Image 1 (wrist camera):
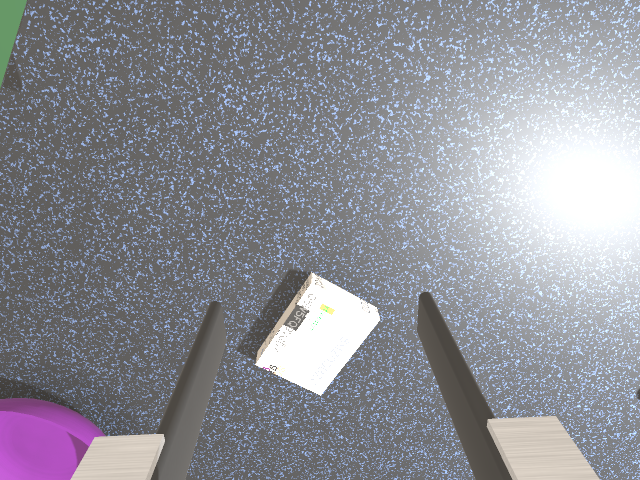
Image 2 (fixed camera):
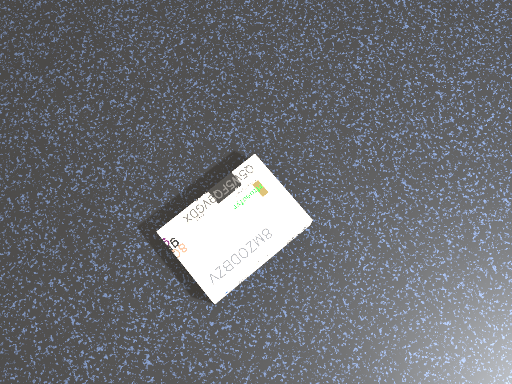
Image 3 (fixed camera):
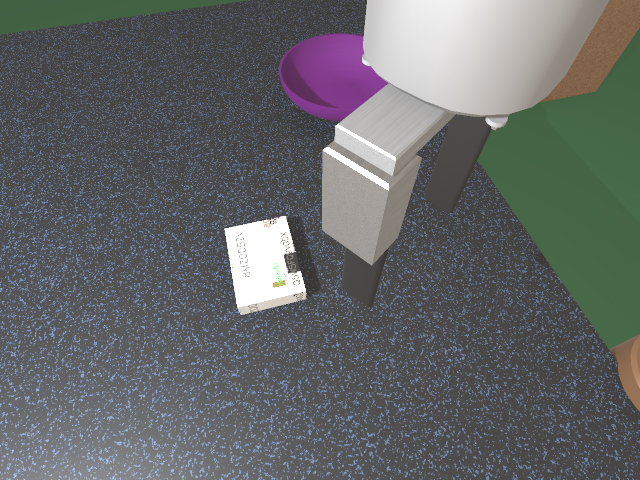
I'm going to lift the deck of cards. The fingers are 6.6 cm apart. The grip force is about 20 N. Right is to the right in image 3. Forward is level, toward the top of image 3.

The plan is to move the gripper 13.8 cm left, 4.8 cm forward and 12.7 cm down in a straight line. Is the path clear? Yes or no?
Yes
